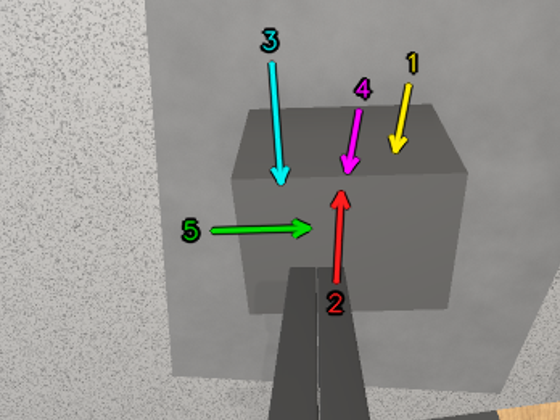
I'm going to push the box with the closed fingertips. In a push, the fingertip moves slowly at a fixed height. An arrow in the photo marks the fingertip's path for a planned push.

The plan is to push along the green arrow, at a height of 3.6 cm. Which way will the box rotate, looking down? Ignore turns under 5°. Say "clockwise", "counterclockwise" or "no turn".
counterclockwise
